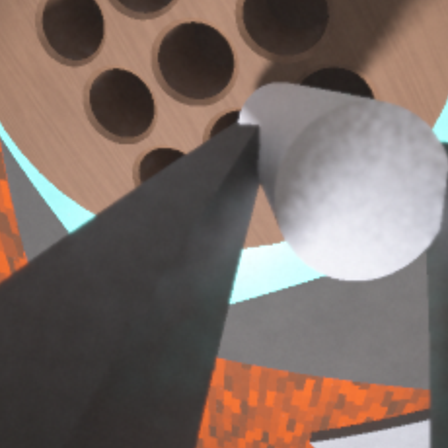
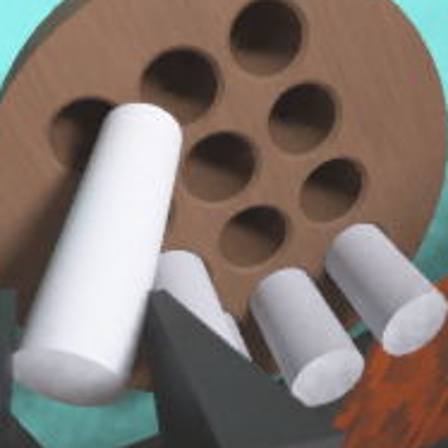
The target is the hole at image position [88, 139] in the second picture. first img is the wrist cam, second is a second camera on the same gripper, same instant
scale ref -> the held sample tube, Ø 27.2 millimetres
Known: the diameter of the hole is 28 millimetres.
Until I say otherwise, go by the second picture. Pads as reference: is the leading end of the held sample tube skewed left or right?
Right

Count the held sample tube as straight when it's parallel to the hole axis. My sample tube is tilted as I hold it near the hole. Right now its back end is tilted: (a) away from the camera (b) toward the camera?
a

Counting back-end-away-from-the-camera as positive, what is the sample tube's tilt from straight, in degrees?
13 degrees

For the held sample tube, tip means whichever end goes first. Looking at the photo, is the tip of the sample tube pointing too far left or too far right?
It's pointing too far right.

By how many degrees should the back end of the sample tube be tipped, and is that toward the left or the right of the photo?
21°, toward the right.

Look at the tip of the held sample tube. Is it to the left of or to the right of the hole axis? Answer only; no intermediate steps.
Right

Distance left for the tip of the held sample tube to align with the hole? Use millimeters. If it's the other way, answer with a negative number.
17.7
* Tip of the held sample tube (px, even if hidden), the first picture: [279, 123]
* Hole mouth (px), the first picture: [334, 108]
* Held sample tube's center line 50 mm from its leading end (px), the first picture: [309, 147]
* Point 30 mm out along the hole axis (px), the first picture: [327, 149]
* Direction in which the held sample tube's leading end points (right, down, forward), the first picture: [-0.20, -0.17, 0.96]
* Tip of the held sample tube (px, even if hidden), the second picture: [141, 134]
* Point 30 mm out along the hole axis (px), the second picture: [94, 175]
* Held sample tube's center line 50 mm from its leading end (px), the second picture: [110, 245]
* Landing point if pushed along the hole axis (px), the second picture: [139, 128]
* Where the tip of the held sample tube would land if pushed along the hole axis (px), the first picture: [282, 116]

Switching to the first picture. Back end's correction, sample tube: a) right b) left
b

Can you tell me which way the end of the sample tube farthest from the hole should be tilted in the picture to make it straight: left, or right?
Left
